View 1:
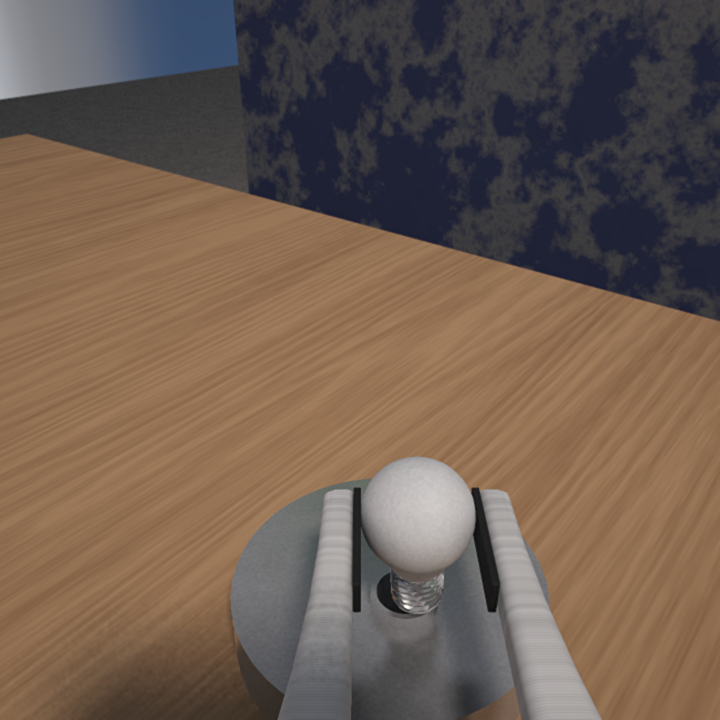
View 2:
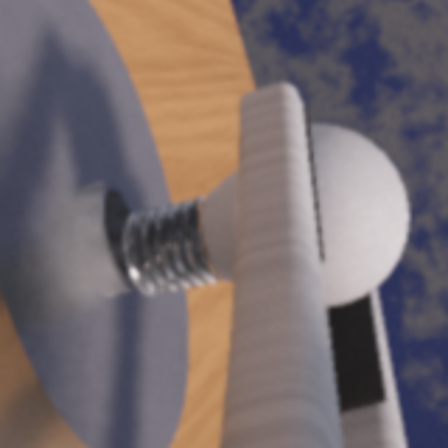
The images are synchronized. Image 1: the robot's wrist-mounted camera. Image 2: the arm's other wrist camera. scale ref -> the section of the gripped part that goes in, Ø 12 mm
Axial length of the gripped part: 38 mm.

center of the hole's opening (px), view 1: (404, 591)
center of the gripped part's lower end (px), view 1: (416, 592)
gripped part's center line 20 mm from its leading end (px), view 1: (417, 534)
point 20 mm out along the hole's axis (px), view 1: (407, 526)
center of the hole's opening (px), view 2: (122, 233)
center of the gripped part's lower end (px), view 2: (141, 254)
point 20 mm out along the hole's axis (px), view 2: (256, 195)
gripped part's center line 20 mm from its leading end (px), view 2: (274, 223)
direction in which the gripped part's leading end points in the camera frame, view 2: [-0.91, 0.28, 0.29]
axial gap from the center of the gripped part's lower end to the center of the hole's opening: 2.0 mm
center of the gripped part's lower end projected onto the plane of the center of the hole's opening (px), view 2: (128, 258)
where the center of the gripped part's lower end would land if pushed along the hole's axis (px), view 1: (416, 598)
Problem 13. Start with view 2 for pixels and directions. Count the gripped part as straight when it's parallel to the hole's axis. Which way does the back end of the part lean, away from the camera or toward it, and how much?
Toward the camera, 7 degrees.
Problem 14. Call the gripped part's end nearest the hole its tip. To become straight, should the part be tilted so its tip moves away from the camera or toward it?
It should be tilted so its tip moves toward the camera.
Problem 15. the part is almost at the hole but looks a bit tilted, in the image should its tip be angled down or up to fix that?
its tip should be angled down.
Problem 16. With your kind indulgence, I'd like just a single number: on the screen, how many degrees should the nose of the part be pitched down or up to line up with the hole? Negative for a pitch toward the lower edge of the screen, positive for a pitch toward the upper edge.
-2°
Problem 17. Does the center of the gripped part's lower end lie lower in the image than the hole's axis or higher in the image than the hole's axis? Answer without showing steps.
lower
